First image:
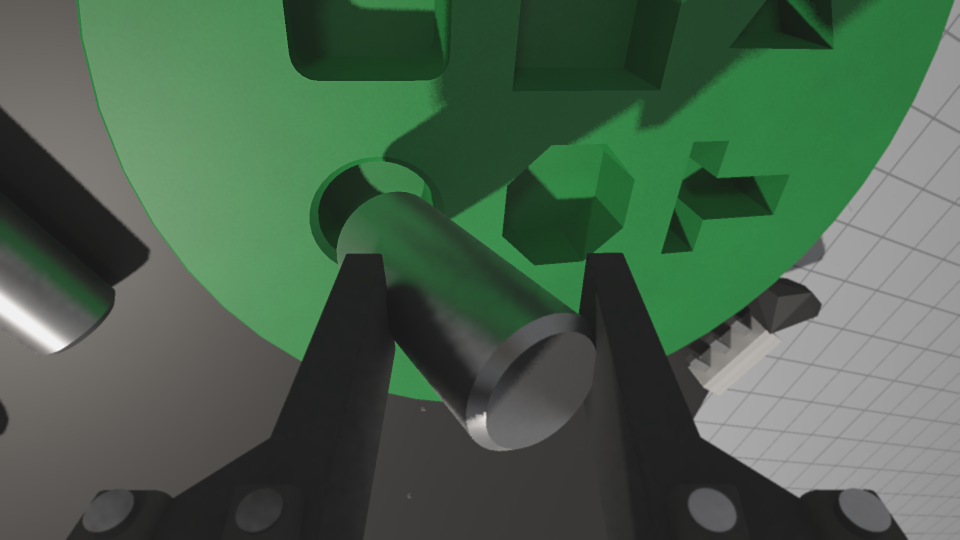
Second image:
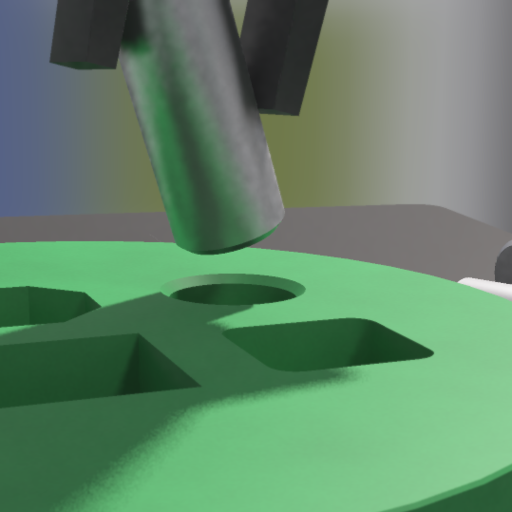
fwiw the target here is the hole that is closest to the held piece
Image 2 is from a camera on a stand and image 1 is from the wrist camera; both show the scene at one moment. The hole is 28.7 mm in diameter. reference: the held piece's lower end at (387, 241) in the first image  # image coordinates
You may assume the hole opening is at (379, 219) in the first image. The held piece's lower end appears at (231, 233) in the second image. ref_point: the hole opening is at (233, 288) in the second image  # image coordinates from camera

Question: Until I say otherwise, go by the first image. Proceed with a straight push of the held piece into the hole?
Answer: No. Tilt the held piece's rear end 19° to the left and 3° further from the camera, pivoting on its tip. Then guide it straight in.
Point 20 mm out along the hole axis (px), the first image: (387, 264)
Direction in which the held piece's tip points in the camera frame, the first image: [-0.53, -0.43, 0.73]
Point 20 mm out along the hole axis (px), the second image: (233, 199)
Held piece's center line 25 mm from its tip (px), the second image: (201, 127)
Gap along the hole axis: 12.7 mm
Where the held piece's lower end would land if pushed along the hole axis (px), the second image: (231, 289)
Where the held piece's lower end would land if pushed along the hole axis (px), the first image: (382, 214)
